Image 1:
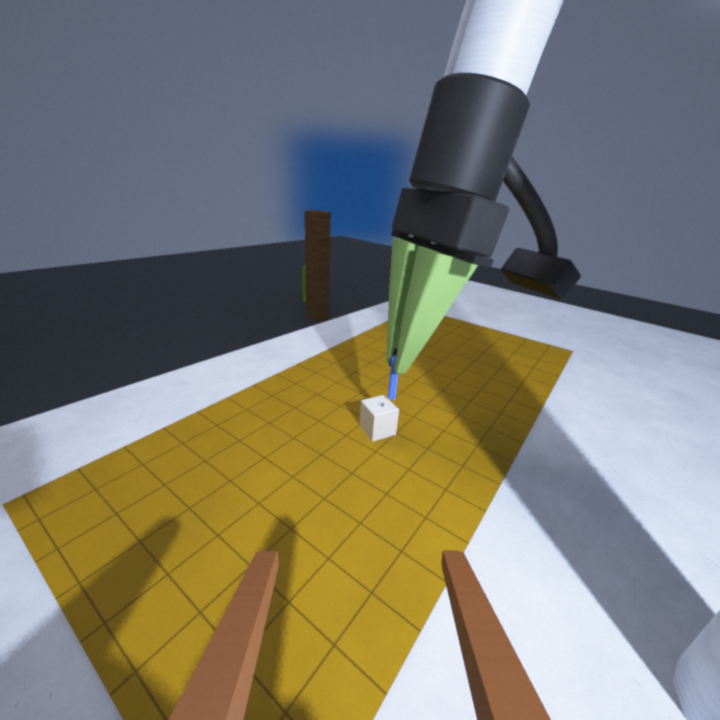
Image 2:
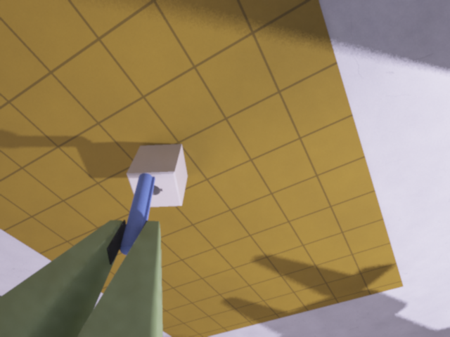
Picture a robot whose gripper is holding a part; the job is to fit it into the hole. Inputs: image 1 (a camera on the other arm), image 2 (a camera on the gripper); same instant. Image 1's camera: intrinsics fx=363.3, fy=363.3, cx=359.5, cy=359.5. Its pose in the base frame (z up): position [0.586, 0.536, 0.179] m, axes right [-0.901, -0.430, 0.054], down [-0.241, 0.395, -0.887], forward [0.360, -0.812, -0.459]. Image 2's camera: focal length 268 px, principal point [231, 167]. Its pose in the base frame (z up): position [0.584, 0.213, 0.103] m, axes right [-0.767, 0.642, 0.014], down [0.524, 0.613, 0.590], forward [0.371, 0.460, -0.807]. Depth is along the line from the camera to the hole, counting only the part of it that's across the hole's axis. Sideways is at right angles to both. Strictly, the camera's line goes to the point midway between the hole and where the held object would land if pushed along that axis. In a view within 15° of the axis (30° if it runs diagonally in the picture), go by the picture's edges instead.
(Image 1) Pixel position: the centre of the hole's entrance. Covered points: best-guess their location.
[380, 403]
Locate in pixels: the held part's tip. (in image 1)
[391, 397]
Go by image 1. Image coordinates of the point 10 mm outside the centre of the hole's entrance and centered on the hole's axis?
[381, 394]
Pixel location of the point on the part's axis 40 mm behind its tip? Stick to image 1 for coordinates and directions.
[395, 362]
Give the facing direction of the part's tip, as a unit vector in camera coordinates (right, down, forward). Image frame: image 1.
[-0.03, 0.84, 0.54]
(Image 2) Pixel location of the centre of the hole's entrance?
[153, 190]
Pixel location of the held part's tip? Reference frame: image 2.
[145, 177]
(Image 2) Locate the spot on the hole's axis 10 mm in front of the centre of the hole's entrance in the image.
[149, 202]
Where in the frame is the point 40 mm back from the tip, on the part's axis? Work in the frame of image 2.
[131, 240]
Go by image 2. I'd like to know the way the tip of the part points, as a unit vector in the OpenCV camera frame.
[-0.09, -0.64, 0.77]
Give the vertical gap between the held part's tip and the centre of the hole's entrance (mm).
4 mm
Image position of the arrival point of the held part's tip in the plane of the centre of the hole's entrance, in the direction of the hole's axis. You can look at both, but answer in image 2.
[147, 173]
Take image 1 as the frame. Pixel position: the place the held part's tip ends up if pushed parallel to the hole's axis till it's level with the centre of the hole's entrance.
[391, 400]
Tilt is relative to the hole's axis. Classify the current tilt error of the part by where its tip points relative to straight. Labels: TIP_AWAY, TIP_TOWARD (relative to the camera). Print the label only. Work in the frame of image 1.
TIP_AWAY
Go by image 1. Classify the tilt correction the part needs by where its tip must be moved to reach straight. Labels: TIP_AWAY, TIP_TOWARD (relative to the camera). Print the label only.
TIP_TOWARD
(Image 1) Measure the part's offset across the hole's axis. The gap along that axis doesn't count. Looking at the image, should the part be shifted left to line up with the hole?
Yes
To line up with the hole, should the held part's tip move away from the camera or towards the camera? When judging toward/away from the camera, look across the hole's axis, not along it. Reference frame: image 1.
Towards
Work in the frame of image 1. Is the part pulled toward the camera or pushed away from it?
pushed
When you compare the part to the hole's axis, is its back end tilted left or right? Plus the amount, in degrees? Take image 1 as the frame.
Left, 1 degree
